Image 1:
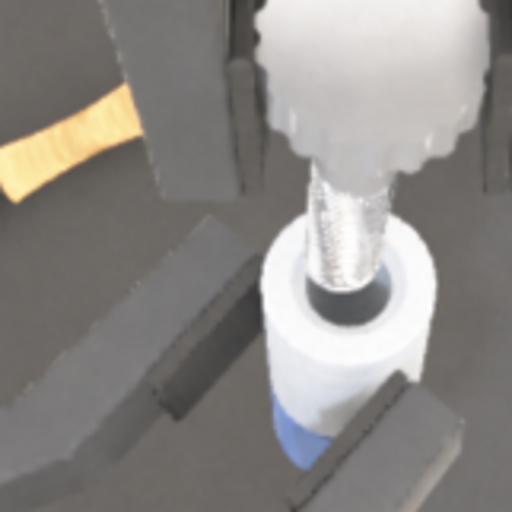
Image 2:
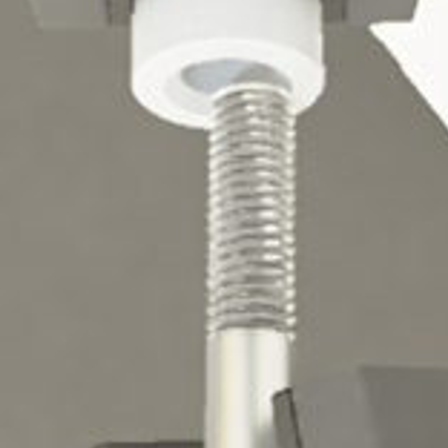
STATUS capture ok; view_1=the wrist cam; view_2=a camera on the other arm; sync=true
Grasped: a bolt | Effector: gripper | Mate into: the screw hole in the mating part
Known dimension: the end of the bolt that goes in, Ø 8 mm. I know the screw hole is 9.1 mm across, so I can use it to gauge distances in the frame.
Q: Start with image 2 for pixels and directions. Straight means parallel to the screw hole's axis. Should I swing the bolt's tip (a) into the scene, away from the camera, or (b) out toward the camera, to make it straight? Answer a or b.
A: a
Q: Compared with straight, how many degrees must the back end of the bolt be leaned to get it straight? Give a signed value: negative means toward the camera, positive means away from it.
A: -3°
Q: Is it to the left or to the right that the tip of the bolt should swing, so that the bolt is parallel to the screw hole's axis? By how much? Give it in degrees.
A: 1° left
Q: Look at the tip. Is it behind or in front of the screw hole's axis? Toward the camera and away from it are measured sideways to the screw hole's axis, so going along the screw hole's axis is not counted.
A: Behind
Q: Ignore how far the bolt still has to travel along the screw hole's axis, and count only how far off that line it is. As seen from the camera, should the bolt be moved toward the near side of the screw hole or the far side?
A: near
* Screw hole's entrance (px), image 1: [349, 281]
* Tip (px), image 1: [341, 257]
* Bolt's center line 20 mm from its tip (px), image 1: [353, 175]
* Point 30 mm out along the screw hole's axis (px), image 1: [354, 160]
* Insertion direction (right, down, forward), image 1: [-0.04, 0.35, 0.94]
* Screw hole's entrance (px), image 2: [228, 88]
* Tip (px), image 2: [252, 98]
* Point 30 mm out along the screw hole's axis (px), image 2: [232, 403]
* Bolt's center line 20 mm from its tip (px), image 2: [251, 303]
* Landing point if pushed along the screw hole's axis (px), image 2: [252, 95]
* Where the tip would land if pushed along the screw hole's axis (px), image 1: [341, 258]
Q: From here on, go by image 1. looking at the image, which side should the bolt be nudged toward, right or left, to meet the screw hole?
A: right
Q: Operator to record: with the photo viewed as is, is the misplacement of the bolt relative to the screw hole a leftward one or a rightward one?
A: Leftward
